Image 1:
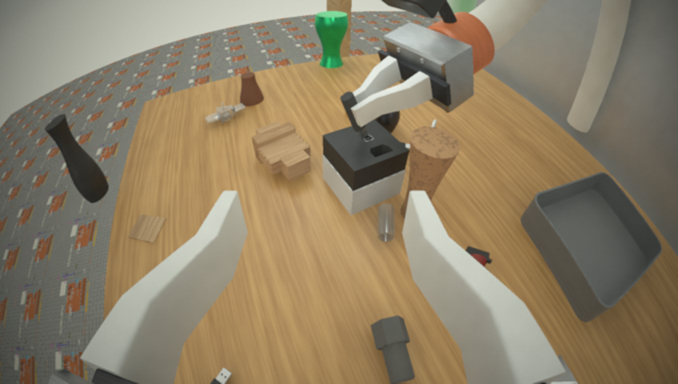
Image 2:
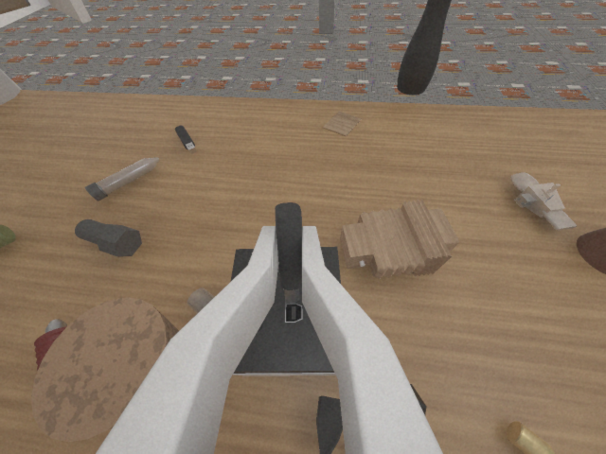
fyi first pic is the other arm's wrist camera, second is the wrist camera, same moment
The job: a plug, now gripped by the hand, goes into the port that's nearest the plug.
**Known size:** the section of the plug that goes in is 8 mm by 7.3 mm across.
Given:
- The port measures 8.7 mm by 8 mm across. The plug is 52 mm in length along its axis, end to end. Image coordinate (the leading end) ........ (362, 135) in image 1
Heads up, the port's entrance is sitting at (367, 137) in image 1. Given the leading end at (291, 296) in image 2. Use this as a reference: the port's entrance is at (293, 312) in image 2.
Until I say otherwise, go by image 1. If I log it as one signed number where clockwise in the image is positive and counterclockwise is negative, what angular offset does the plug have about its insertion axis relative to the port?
-9°
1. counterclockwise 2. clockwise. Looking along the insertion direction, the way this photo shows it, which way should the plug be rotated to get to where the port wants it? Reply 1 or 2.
2
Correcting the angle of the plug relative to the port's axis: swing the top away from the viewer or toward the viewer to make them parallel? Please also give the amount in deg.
11 deg away
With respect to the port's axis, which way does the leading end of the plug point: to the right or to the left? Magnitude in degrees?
19 deg right
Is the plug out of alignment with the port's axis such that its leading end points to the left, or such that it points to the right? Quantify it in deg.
19 deg right
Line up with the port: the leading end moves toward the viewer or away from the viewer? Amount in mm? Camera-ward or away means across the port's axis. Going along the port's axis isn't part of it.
4.5 mm away
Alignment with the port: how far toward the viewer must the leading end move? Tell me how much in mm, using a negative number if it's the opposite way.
-4.5
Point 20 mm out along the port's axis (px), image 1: (369, 121)
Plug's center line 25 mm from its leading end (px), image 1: (355, 117)
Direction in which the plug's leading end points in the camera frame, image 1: [0.32, 0.53, 0.79]
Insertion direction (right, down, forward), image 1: [-0.01, 0.68, 0.74]
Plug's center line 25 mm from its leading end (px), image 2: (290, 261)
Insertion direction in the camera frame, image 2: [0.04, 0.55, 0.84]
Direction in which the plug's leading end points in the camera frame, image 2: [0.00, 0.82, 0.58]
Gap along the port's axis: 5.2 mm
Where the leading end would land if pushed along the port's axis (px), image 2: (292, 299)
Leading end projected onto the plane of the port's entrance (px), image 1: (362, 139)
